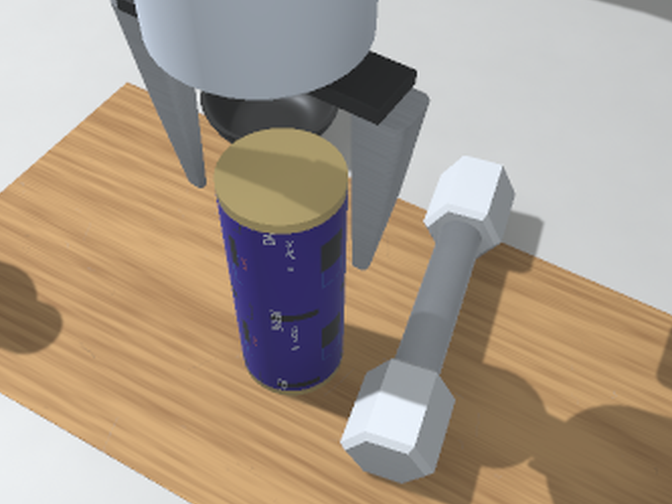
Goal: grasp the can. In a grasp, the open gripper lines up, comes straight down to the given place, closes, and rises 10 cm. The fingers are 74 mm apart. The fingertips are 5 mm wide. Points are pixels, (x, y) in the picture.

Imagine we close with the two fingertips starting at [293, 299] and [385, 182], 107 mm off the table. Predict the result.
It slips out as the fingers close.
